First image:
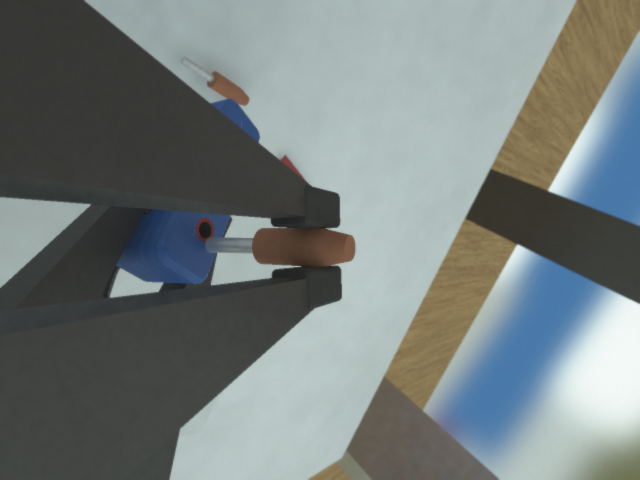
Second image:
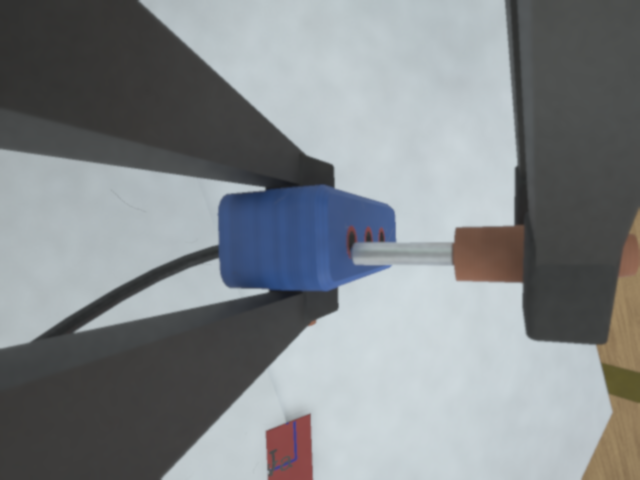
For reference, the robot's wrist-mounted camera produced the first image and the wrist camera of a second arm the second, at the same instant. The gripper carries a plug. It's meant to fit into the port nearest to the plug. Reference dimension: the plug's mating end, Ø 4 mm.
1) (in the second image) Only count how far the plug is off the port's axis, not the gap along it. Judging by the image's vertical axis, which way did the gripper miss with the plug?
Down
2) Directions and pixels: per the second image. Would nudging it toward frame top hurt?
No
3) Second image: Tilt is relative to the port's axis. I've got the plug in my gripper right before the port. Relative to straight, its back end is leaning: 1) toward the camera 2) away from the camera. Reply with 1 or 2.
1
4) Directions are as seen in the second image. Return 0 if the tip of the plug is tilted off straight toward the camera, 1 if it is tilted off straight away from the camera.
1
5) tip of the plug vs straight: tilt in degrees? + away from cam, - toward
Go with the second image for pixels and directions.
+2°
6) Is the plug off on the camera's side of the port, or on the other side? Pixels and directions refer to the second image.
the camera's side
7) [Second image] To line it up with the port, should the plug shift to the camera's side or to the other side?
the other side
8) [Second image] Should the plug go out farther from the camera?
Yes
